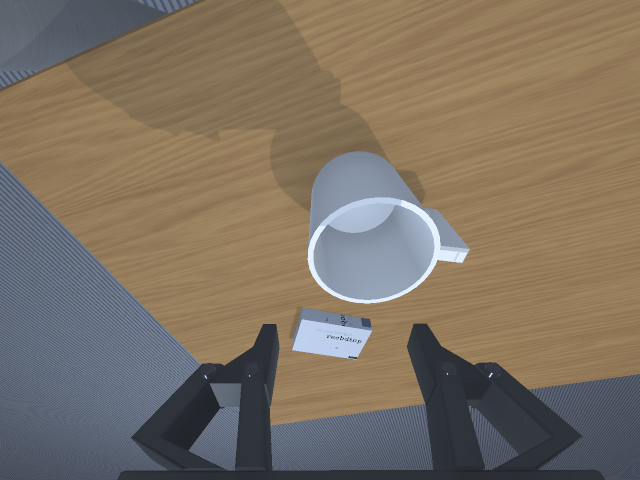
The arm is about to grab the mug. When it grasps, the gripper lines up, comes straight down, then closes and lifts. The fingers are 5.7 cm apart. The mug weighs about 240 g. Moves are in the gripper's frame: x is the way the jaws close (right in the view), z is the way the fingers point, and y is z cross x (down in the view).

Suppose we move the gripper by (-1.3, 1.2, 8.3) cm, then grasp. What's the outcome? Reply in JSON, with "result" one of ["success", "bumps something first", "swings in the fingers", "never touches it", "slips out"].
{"result": "success"}
